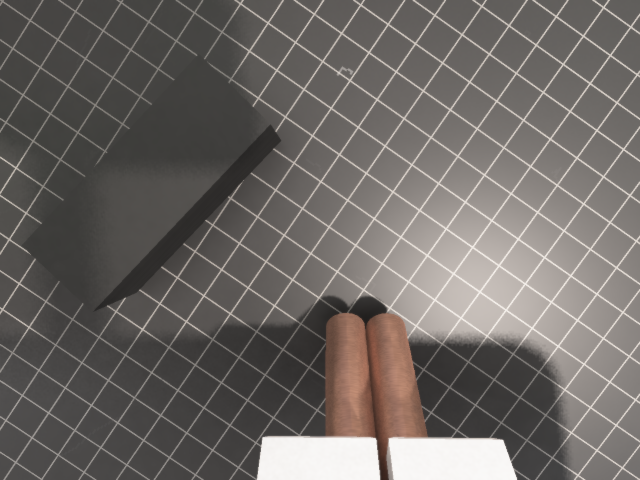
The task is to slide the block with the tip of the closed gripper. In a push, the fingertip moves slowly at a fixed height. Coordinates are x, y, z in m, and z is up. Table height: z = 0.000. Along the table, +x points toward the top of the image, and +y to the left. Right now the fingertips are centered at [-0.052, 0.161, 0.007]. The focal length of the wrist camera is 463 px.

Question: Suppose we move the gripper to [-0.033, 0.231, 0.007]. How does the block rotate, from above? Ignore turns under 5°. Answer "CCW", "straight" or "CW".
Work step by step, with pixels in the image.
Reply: The push goes from [364, 337] to [91, 265].
In the image, it goes mostly left.
The center of mass is at [163, 188]. Projected to the push's height, it's at [170, 189].
The push's line passes below the center of mass.
Pushing left, below the center of mass, turns it clockwise.
Answer: CW

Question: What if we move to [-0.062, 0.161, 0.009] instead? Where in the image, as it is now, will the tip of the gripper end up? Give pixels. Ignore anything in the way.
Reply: [365, 378]
